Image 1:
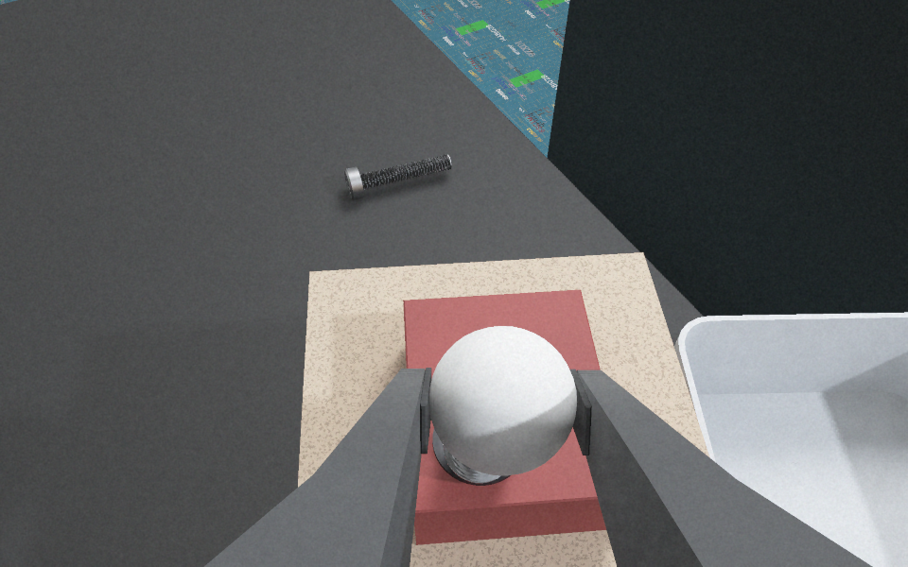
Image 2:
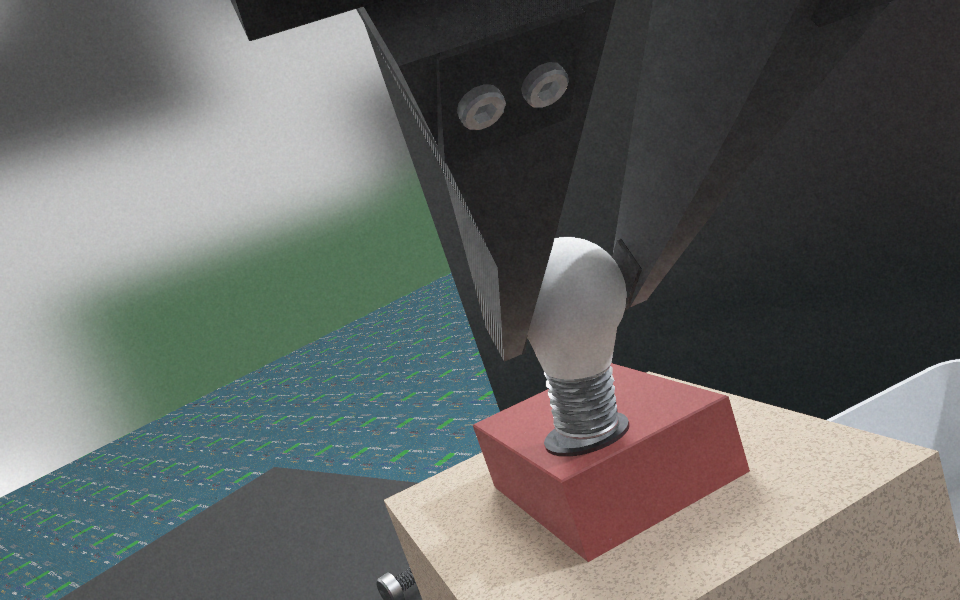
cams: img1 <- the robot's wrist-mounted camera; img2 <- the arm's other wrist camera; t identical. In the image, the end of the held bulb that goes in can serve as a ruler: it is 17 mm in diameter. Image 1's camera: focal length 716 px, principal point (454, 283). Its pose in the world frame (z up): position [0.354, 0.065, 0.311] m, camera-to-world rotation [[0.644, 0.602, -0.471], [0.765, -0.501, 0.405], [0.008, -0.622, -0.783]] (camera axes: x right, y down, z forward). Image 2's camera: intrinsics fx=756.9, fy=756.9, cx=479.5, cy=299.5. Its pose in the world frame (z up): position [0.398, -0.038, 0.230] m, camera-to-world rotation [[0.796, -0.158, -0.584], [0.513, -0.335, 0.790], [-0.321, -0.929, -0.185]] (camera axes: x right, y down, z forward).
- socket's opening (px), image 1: (479, 438)
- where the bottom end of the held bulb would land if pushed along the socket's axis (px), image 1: (477, 455)
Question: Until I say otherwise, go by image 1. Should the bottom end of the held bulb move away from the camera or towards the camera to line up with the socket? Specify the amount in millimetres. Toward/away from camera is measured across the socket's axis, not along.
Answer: 4.4 mm away
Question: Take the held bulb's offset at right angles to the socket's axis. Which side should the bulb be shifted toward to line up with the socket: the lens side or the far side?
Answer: the far side
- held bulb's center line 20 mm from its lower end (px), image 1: (490, 423)
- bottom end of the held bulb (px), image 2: (586, 423)
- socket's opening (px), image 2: (585, 431)
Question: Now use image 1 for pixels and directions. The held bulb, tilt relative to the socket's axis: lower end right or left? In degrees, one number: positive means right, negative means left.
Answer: -6.3
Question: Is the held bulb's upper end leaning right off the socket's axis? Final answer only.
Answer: yes
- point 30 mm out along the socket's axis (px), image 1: (485, 373)
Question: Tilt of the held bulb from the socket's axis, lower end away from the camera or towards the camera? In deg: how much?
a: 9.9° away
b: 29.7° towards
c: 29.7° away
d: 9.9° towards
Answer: a
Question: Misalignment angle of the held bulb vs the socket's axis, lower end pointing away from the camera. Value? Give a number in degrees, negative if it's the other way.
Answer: 9.9
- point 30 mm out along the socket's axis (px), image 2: (550, 325)
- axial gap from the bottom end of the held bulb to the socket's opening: 3.8 mm
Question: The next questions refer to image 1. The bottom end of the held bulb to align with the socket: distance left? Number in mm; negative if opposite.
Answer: -0.2
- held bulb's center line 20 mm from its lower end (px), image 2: (575, 352)
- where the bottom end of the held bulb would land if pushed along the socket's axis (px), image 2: (590, 436)
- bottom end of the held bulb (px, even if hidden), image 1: (478, 448)
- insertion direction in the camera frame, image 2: [0.32, 0.93, 0.19]
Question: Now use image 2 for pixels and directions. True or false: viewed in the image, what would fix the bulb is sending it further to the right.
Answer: False
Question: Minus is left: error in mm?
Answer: 0.8 mm
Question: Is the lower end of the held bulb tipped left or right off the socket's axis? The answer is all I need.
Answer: left
